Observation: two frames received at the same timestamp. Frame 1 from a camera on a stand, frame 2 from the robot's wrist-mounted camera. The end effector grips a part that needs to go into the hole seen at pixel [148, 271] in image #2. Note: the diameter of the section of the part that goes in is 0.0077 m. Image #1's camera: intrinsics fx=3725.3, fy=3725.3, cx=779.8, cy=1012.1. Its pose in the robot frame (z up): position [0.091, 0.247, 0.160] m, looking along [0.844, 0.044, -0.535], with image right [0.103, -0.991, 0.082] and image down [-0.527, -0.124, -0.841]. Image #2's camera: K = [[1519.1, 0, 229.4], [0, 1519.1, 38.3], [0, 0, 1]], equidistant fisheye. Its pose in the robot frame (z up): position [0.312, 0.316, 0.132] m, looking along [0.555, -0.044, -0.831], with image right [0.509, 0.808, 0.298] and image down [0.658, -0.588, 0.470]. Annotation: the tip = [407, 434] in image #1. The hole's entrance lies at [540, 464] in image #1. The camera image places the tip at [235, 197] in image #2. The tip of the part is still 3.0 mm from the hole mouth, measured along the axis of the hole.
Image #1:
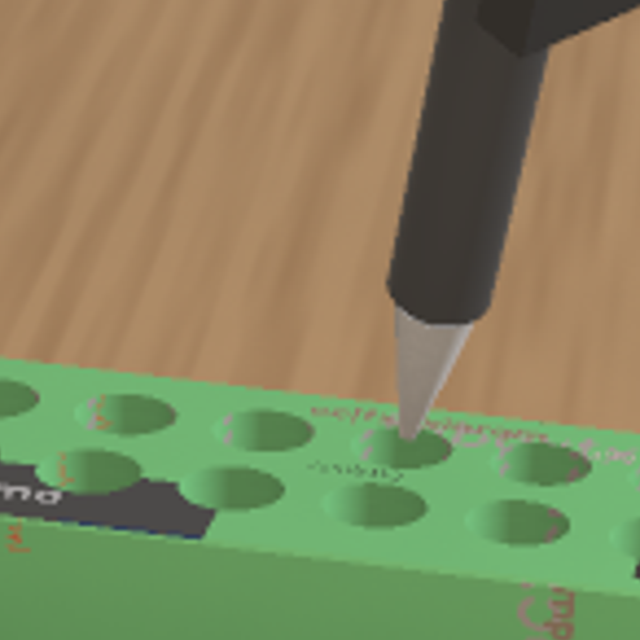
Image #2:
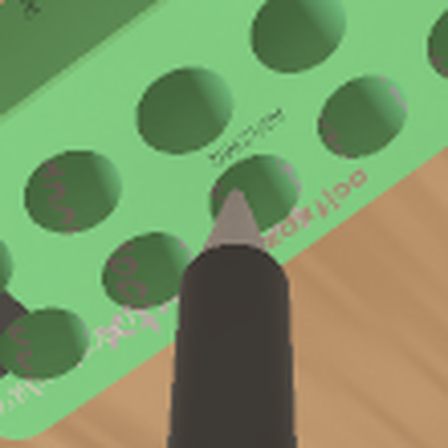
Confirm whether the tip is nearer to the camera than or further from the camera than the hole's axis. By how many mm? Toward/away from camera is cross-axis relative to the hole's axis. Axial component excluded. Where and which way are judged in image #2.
6 mm nearer
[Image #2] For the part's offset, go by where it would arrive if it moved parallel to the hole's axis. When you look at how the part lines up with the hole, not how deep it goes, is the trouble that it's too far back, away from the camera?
No
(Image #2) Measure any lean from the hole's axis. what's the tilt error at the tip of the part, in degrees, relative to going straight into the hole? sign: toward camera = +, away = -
-13°
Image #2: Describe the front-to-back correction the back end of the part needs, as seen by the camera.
Leaning away from the camera
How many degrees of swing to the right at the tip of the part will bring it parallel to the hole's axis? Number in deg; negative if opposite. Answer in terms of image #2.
-14
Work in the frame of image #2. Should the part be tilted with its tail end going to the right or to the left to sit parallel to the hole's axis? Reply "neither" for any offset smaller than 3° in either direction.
right
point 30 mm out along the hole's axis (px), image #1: [557, 148]
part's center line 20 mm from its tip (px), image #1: [445, 263]
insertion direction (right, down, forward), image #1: [-0.08, 0.84, 0.53]
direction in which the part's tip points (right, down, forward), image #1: [-0.24, 0.63, 0.74]
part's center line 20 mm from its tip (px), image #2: [234, 310]
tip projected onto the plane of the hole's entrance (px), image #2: [226, 179]
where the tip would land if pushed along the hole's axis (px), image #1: [406, 464]
